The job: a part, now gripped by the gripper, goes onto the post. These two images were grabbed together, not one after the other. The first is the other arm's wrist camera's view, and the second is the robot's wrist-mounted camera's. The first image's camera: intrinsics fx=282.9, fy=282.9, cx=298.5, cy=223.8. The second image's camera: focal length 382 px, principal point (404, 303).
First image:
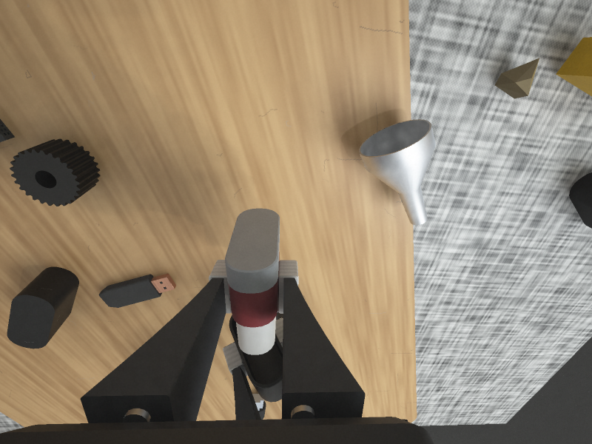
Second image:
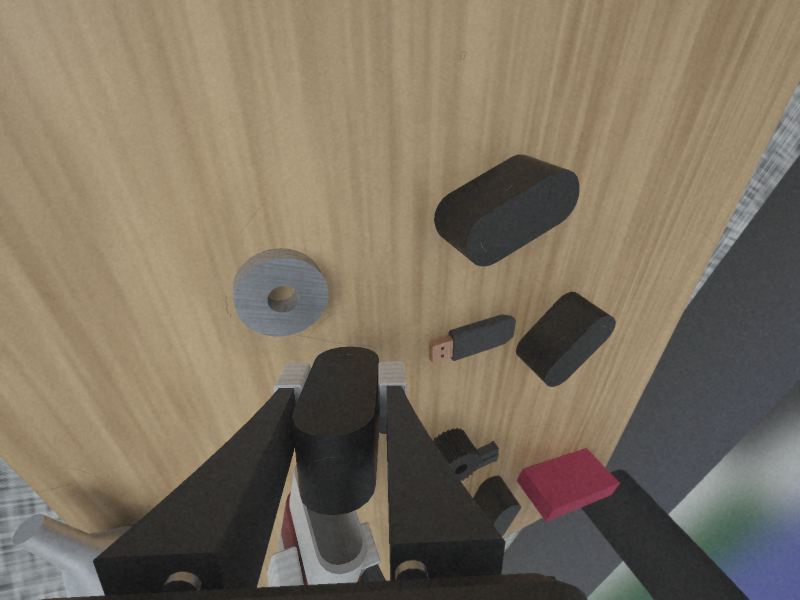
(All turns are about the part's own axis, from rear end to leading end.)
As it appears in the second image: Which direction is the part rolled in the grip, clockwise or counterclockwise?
clockwise
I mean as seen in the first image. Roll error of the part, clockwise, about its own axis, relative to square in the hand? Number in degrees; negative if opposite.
-2
